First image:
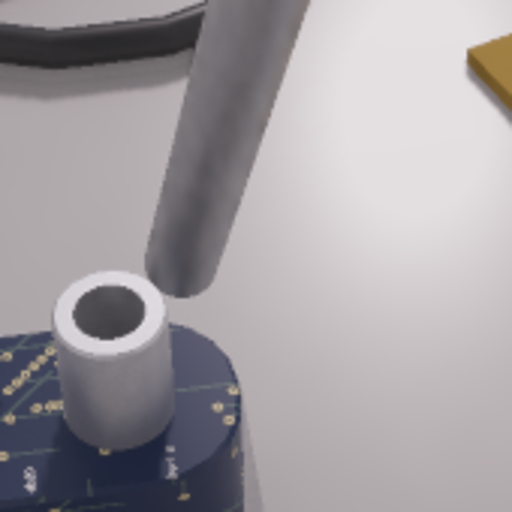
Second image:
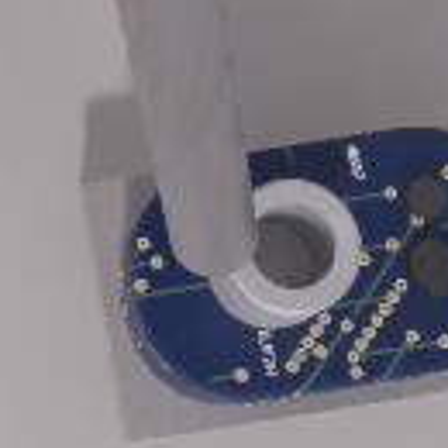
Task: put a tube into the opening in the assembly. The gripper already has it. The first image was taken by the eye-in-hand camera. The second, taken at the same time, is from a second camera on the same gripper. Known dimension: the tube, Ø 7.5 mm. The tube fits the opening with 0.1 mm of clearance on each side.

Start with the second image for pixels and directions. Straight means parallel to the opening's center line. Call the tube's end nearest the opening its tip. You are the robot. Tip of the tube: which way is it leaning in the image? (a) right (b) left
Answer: a

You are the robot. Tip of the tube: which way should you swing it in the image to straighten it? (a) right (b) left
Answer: b

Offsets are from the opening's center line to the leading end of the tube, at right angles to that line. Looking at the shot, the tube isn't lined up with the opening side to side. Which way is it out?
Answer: Left

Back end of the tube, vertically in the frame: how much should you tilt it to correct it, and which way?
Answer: 19°, down

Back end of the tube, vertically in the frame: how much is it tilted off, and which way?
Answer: 19°, up

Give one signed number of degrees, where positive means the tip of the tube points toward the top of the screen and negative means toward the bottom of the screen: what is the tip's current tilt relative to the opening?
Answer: -19
